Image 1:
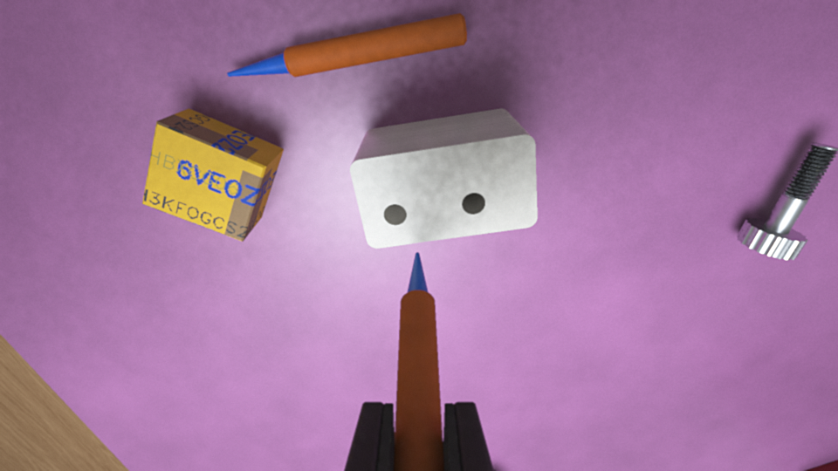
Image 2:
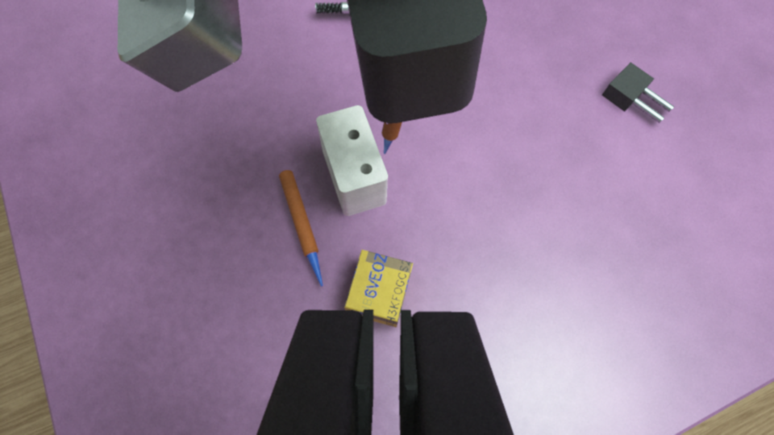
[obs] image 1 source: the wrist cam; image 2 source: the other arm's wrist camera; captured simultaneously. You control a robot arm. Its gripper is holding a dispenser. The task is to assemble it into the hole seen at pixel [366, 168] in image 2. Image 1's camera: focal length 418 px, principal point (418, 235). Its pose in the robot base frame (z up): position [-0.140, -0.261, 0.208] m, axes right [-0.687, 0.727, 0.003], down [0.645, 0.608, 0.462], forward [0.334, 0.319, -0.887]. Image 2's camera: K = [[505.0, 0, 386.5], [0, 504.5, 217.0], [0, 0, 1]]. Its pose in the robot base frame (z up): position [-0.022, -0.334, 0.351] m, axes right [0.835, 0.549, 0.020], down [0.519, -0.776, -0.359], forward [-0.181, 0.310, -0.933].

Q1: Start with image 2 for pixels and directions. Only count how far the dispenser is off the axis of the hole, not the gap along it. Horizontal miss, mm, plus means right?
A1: 10.4 mm
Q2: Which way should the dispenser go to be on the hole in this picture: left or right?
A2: left
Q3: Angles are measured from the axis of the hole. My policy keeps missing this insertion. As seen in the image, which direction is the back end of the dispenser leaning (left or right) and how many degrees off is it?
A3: Right, 7 degrees
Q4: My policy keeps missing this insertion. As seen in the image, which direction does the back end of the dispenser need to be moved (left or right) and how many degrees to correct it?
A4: Left, 7 degrees
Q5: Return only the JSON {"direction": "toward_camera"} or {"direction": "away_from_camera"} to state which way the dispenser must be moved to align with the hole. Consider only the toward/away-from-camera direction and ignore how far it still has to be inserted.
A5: {"direction": "toward_camera"}
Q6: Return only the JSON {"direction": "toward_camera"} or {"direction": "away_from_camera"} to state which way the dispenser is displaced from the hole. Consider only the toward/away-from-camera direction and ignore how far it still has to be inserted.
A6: {"direction": "away_from_camera"}
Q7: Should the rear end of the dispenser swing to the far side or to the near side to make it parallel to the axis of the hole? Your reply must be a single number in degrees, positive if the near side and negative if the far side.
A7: +1
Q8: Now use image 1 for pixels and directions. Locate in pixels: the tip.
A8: (417, 253)
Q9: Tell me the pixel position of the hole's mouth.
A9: (395, 214)
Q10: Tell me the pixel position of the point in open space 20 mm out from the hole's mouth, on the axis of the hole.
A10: (391, 248)
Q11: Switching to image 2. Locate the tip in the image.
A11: (384, 153)
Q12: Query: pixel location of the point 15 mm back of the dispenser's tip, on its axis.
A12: (388, 139)
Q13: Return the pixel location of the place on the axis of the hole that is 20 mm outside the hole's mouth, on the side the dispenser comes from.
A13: (365, 151)
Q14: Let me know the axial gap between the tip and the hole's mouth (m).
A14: 0.0029
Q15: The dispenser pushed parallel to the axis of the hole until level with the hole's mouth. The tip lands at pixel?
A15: (384, 155)
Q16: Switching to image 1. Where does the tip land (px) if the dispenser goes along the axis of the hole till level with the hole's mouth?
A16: (417, 249)
